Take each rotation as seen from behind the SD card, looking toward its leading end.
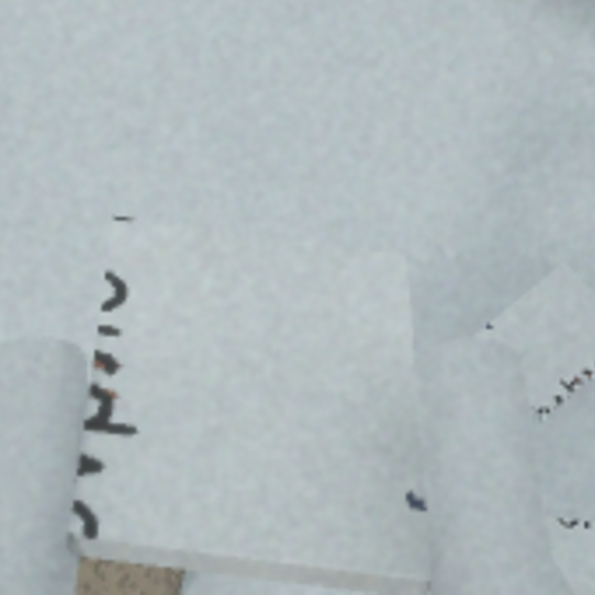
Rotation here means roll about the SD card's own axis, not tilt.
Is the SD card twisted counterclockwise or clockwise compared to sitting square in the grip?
clockwise
